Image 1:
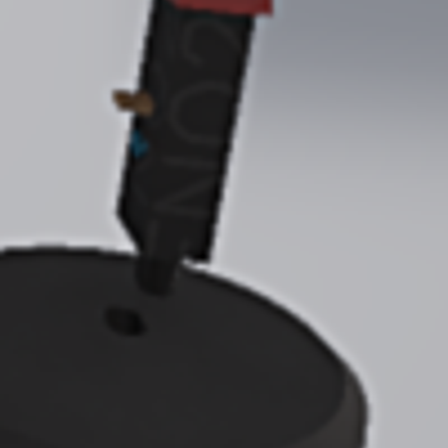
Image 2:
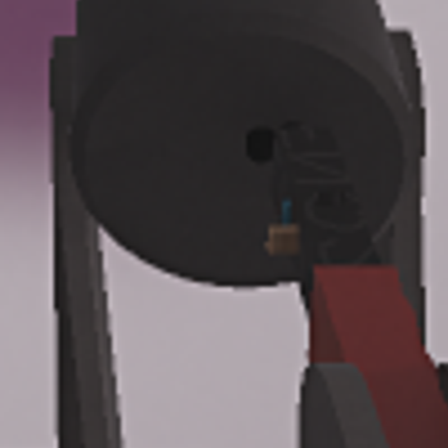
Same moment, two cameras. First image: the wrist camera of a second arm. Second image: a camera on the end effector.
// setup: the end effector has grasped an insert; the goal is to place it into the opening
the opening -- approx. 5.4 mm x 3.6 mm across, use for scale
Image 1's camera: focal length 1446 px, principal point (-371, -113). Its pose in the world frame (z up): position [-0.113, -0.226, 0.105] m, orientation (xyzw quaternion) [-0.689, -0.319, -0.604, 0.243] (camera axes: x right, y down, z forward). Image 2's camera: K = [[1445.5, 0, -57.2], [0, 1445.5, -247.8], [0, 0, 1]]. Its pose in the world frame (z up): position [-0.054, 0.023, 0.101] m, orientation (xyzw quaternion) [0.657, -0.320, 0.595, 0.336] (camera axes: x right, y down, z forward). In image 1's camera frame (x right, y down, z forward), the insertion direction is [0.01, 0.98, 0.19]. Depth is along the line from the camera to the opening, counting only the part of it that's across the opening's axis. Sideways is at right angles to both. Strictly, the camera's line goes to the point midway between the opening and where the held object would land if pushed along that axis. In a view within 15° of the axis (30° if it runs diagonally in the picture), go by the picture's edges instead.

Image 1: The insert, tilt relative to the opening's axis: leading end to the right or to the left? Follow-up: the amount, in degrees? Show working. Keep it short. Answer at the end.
Leading end at (152, 285)
20 mm back along its center line: (188, 83)
If it were straight, that would be at (165, 81)
The difference has a component of 23.0 px to the right
At about 11.76 px/mm, that's 23.0 / 11.76 = 2.0 mm
Its tail end leans asin(2.0 / 20) = 6° that way, so its leading end points to the left
So: 6° left
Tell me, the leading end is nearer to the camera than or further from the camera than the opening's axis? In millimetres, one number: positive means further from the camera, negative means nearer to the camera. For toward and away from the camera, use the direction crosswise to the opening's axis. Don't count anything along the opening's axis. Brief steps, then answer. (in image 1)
Image 1: leading end at (152, 285), opening at (123, 321)
Image 2: leading end at (291, 136), opening at (261, 144)
Let g be the gap along the axis, d the offset away from image 1's camera, and s the offset to the right in image 1
s ≈ 2.3 mm
In image 1 it looks 3.6 mm out along the axis: 0.9 g + 0.44 d = 3.6
In image 2 it looks -0.7 mm out along the axis: 0.62 g - 0.72 d + 0.32 s = -0.7
Solving: g = 2.1 mm, d = 3.8 mm
So: 3.8
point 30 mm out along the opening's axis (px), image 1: (142, 7)
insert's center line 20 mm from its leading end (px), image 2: (331, 254)
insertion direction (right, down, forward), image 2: [0.11, -0.39, 0.91]
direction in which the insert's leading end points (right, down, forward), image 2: [0.01, -0.38, 0.92]
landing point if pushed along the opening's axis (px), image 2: (290, 125)
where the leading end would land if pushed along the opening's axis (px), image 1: (151, 306)
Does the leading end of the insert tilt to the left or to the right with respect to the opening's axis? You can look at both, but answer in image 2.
left
